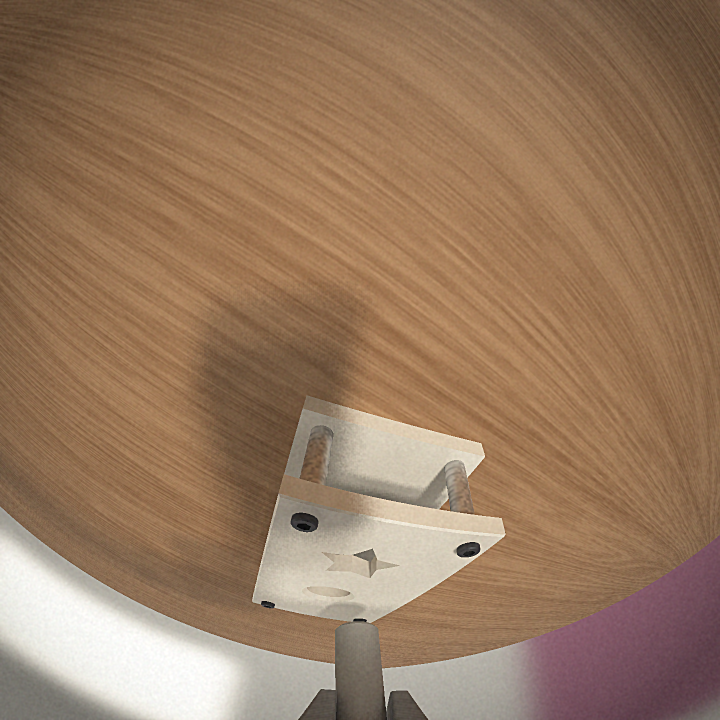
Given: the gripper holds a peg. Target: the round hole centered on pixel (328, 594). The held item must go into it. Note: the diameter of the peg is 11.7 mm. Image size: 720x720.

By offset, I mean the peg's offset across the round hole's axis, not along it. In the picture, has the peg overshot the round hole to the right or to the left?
It has overshot to the right.
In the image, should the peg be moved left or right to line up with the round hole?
Left
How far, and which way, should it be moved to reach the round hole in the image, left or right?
9 mm left
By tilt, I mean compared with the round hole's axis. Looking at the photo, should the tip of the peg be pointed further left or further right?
It should be pointed further right.
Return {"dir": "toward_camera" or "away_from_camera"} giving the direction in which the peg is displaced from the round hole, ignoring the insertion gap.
{"dir": "away_from_camera"}
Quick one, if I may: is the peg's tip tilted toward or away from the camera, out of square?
Away
